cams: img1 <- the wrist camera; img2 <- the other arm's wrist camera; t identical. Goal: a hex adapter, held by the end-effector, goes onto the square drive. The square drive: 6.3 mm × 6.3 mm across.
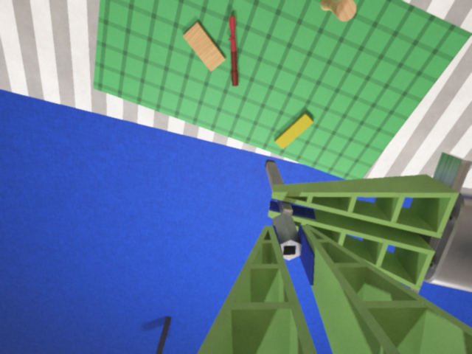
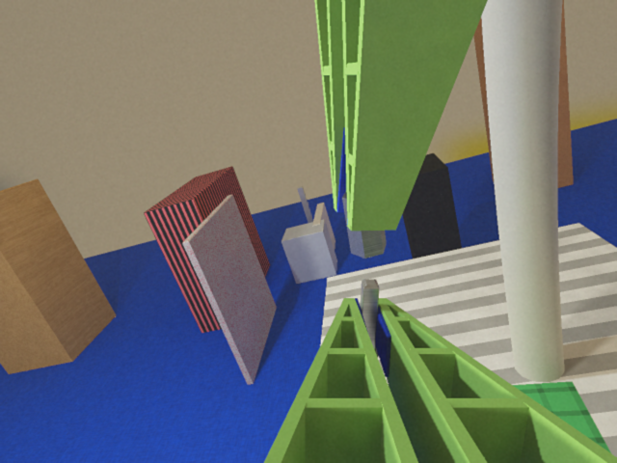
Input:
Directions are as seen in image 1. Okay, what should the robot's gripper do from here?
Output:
Tilt the hex adapter's tail end 12° toward the camera, pivoting on its leading end. Roll it 10° clockwise, as seen from its tail end. Shift the hex adapter 4.7 mm right and 1.8 mm away from the camera. Then push it straight on.
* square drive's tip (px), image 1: (287, 214)
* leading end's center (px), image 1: (282, 222)
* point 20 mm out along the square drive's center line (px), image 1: (292, 229)
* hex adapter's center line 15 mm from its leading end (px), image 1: (286, 239)
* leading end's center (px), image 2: (368, 249)
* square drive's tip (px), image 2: (370, 281)
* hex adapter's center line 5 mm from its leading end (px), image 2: (367, 238)
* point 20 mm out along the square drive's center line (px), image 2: (373, 234)
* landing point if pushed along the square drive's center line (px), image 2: (367, 275)
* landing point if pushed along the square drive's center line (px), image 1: (279, 214)
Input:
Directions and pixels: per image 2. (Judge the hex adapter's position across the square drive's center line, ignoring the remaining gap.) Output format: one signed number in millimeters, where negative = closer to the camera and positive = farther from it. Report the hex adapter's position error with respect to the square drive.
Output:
4.8
